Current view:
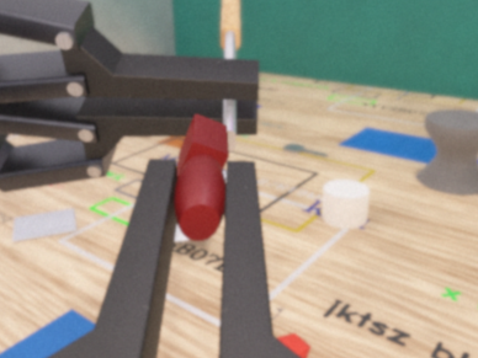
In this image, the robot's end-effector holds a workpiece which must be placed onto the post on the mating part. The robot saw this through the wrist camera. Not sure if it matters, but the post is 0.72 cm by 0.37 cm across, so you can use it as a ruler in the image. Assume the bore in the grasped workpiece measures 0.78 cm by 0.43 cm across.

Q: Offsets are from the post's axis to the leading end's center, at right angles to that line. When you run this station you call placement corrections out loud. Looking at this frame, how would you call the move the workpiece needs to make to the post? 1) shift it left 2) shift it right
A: 2
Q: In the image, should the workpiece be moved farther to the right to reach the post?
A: Yes
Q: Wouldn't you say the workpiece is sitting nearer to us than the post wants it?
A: Yes
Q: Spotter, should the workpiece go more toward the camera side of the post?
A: No
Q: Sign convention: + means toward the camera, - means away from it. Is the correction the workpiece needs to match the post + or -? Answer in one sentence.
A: The correction is -.
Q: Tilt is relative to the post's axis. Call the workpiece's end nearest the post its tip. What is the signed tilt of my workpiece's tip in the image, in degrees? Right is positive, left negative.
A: -2°
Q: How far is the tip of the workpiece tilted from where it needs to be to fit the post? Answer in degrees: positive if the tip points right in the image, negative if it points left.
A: -2°
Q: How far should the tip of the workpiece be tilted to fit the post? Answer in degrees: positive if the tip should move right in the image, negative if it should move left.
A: +2°
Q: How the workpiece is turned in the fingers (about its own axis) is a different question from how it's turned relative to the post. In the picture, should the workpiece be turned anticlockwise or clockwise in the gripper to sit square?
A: anticlockwise
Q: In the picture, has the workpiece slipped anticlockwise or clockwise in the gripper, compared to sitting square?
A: clockwise
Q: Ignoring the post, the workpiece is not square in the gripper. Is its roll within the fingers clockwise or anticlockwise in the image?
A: Clockwise
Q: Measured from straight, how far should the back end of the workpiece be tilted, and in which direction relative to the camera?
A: 12°, away from the camera
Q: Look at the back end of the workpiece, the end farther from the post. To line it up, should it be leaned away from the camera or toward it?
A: Away
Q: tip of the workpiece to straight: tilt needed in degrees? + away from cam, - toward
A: -12°
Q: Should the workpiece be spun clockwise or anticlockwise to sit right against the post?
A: anticlockwise
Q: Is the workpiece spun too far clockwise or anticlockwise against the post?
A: clockwise
